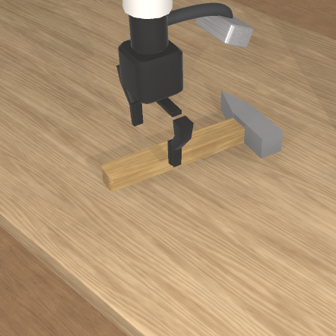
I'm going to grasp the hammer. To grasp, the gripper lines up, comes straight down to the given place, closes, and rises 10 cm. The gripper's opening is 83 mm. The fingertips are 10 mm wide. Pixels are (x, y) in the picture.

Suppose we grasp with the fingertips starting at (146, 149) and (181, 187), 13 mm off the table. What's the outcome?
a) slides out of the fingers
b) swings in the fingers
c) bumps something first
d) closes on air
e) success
b
